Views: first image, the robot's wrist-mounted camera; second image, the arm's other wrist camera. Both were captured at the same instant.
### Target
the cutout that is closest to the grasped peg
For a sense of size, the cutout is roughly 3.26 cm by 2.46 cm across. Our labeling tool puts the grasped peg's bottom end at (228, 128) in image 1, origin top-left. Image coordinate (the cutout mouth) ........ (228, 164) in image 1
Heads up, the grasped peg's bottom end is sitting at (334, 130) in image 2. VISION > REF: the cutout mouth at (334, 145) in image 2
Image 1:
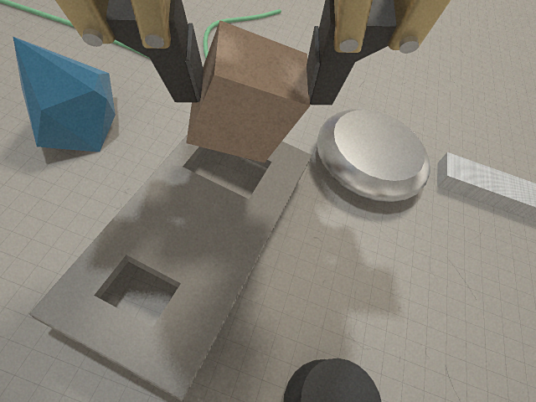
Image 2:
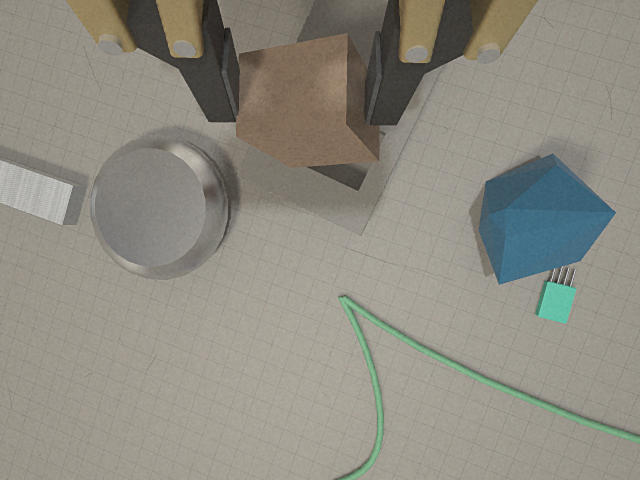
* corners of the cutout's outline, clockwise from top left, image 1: (210, 132), (271, 161), (248, 199), (182, 166)
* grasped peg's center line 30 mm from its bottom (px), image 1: (257, 76)
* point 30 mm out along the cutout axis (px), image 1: (235, 114)
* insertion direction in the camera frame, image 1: [-0.18, 0.55, 0.81]
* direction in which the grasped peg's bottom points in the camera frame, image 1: [-0.40, 0.41, 0.82]
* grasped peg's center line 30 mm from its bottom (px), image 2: (298, 96)
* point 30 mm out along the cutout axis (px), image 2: (325, 129)
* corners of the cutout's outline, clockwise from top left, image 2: (310, 99), (386, 133), (358, 191), (284, 156)
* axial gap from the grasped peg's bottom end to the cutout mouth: 22.8 mm
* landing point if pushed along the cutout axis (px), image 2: (339, 142)
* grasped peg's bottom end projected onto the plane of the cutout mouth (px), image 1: (223, 165)

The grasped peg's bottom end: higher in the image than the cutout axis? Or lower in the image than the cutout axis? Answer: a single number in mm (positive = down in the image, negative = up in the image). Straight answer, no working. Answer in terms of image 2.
-1.0

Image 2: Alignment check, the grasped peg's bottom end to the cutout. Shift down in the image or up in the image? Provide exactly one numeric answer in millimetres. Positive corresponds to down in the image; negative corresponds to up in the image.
1.0

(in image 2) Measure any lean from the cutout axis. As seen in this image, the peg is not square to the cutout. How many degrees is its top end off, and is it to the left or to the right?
13 degrees, to the left

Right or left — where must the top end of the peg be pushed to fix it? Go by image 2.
It must be pushed to the right.

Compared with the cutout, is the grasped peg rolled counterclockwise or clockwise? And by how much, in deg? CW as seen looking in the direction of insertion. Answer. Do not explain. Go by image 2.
counterclockwise, 26 degrees

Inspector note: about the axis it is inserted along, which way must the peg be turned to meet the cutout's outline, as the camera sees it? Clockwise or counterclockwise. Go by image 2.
clockwise

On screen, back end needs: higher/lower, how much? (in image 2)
Lower, 7°

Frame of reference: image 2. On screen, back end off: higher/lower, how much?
Higher, 7°
